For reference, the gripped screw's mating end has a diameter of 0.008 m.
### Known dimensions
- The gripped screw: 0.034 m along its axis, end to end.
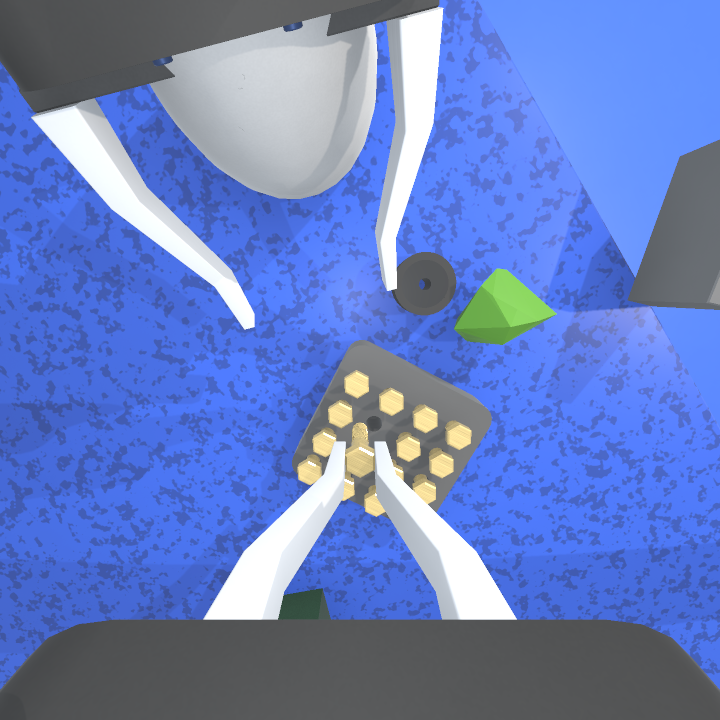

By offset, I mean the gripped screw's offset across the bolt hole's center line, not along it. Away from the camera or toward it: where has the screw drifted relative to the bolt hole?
Toward it
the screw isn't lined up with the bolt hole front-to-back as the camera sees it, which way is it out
forward, toward the camera
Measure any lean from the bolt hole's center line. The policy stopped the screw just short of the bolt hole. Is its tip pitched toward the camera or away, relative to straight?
Its tip is pitched toward the camera.
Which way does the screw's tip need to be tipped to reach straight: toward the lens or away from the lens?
Away from the lens, by 2°.
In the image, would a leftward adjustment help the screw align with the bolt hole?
No
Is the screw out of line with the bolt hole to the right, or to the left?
left
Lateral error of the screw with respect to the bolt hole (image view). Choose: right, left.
Left
